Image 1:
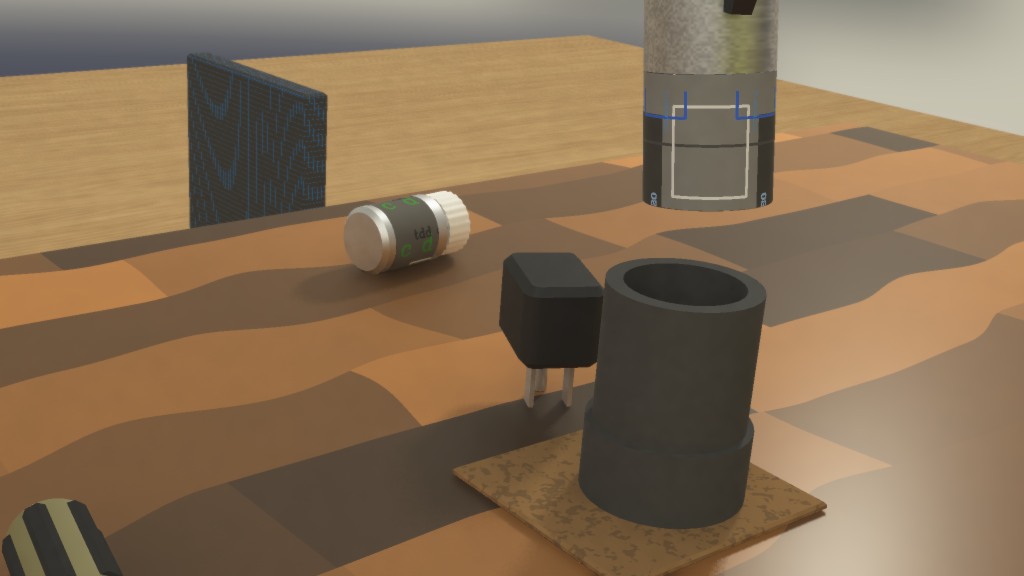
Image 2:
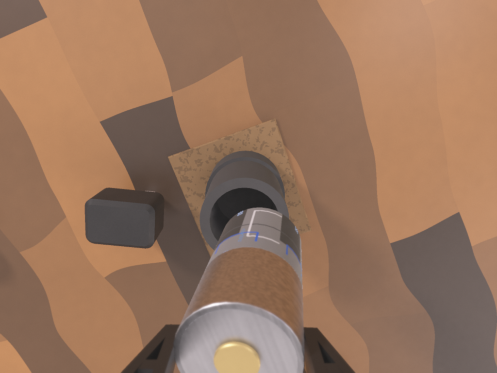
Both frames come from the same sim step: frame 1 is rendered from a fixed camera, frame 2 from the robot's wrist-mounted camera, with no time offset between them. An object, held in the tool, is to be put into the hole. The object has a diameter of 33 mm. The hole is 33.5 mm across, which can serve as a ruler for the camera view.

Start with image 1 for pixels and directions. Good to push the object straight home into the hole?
No. Swing the object's tail end 6° right and 5° toward the camera, pivoting on its tip. Shift the object 2.9 mm left and 6.4 mm away from the camera. Then slide it straight in.
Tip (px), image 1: [707, 200]
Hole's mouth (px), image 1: [685, 283]
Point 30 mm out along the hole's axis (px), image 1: [698, 175]
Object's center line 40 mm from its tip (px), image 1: [710, 42]
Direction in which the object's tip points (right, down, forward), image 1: [0.02, 0.97, 0.23]
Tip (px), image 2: [260, 244]
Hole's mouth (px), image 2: [244, 221]
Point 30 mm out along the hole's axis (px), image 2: [243, 248]
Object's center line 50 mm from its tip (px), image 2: [243, 328]
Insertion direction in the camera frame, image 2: [0.00, -0.28, 0.96]
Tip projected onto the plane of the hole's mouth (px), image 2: [259, 222]
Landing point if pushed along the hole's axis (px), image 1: [695, 292]
